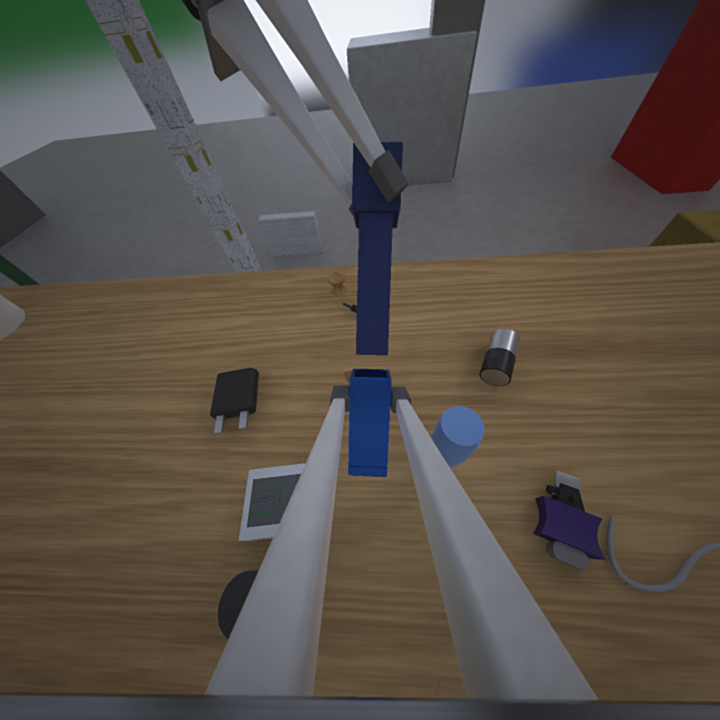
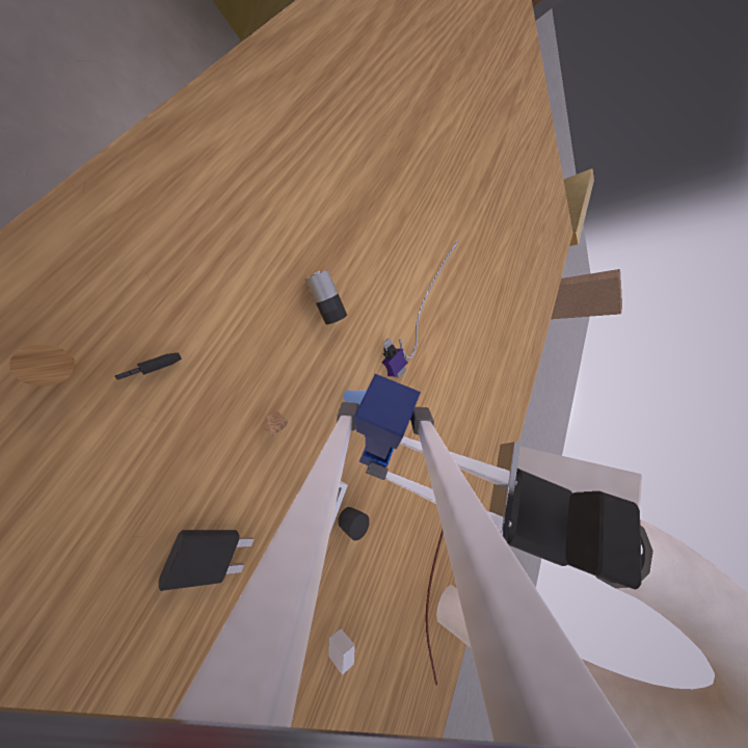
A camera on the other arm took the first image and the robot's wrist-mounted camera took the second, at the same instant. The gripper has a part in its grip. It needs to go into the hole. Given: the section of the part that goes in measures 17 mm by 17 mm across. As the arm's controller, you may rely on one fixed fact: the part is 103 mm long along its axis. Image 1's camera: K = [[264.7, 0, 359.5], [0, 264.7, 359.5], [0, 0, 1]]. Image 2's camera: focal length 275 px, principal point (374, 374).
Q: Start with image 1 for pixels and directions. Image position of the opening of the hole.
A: (370, 372)
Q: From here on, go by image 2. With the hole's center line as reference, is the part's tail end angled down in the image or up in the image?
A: Up
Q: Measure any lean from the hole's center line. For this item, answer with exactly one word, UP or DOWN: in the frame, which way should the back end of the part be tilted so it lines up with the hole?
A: DOWN
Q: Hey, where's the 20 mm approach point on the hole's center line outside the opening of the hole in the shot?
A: (383, 444)
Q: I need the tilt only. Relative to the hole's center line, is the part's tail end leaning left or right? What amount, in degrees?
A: 5° left
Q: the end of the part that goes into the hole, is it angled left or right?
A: right
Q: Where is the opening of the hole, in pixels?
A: (380, 448)
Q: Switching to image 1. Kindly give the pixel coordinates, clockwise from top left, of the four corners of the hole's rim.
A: (355, 368), (386, 369), (387, 377), (353, 376)
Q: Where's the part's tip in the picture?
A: (372, 354)
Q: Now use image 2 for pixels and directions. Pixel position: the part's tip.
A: (379, 444)
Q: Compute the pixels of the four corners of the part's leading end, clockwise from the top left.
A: (374, 431), (393, 439), (385, 459), (365, 450)
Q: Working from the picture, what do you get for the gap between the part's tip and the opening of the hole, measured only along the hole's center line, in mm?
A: 10
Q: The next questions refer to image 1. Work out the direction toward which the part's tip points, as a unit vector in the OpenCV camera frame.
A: [-0.03, 1.00, 0.09]
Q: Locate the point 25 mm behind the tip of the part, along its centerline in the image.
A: (373, 308)
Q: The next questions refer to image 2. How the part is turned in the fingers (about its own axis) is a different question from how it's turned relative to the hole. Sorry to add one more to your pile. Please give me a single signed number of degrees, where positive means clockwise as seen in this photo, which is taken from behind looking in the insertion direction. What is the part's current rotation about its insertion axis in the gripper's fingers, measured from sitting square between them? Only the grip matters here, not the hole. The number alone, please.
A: 20
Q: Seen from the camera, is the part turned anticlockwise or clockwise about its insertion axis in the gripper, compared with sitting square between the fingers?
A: Clockwise
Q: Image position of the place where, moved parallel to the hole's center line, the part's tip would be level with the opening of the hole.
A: (377, 446)
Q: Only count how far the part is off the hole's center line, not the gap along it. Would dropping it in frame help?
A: Yes
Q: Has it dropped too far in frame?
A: No
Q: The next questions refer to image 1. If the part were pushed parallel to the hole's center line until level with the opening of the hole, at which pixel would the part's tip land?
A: (371, 371)
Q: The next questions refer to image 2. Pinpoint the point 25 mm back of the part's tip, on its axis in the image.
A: (380, 438)
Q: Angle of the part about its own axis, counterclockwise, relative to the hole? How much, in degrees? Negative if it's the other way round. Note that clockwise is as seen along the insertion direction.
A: -1
